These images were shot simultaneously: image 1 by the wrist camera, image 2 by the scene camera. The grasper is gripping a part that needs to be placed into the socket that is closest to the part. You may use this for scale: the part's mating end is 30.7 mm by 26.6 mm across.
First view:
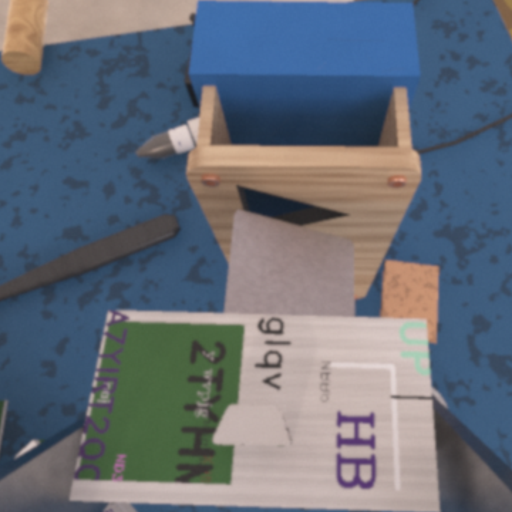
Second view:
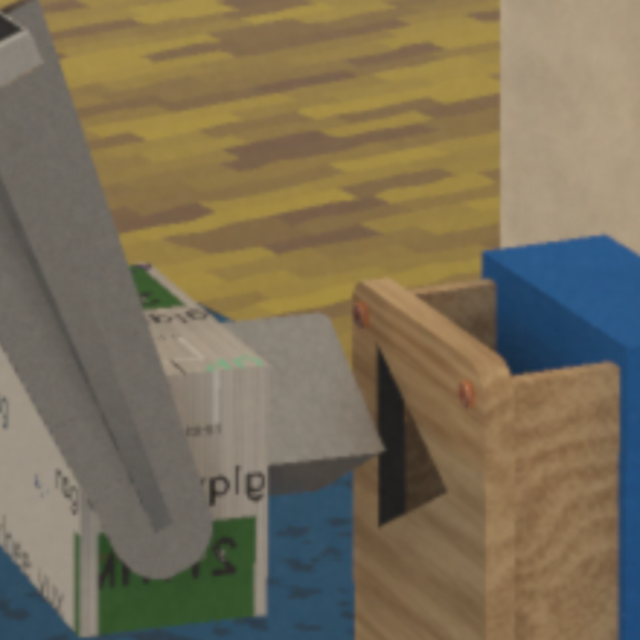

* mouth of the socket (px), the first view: (280, 214)
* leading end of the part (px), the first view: (281, 237)
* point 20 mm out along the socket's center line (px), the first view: (278, 286)
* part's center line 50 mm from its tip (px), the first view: (267, 465)
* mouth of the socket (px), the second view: (400, 453)
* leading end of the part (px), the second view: (346, 417)
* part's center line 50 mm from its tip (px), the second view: (52, 449)
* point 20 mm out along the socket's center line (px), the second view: (287, 471)
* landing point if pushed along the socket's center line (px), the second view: (402, 409)
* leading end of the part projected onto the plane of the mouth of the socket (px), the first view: (282, 201)

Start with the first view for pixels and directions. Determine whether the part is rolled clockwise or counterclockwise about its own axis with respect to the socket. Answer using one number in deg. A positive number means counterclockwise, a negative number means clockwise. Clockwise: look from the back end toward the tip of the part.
1

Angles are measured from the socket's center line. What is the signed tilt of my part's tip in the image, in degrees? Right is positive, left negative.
2°

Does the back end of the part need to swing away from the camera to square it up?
Yes

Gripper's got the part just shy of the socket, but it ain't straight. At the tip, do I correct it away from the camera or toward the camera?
Toward

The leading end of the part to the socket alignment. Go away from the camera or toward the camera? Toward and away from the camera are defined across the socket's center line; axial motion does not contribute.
away

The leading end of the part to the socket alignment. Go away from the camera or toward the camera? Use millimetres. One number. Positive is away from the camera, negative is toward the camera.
8.0
